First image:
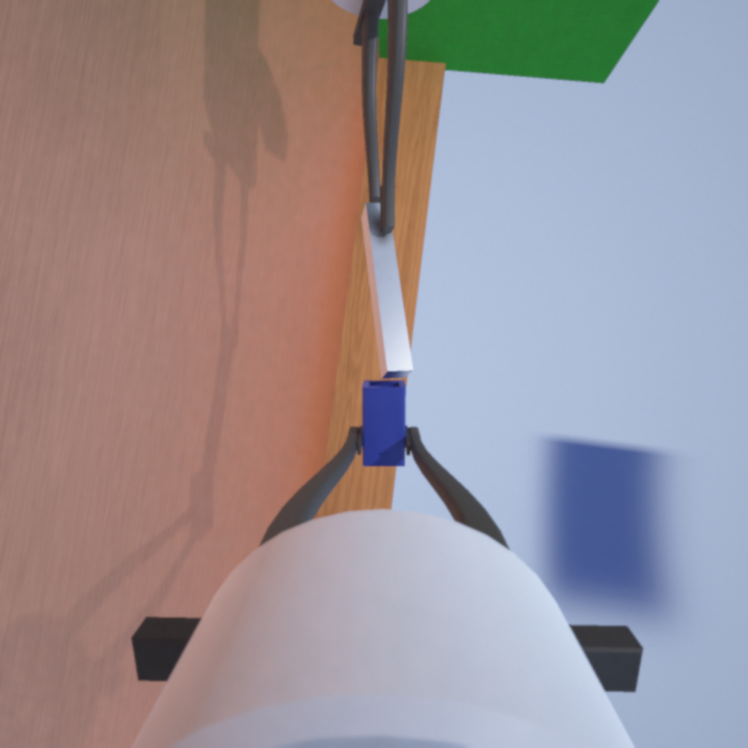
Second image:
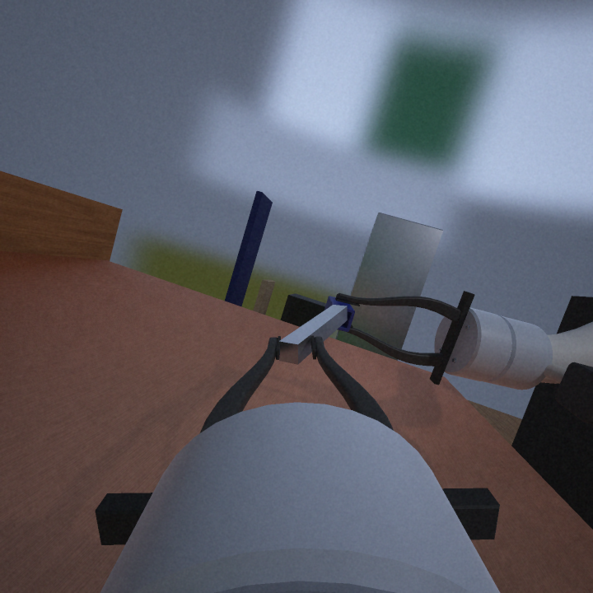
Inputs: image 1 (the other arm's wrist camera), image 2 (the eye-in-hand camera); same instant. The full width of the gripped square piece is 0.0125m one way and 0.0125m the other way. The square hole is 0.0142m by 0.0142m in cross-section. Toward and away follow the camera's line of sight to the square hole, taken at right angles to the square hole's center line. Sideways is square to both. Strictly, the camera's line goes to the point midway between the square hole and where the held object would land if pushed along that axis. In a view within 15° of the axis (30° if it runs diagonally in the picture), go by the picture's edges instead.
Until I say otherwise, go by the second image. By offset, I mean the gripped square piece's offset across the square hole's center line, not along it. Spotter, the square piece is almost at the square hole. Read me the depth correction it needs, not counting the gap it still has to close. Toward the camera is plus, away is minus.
-7 mm

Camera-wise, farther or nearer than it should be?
Nearer

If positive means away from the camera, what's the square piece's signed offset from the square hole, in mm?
-7 mm

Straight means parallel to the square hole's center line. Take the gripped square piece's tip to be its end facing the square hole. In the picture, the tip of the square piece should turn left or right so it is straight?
left

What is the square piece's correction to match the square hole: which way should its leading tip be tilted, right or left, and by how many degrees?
Left, 24 degrees

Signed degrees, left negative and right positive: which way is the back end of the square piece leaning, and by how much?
-24°

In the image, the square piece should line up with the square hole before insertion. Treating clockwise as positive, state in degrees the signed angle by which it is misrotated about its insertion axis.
-16°
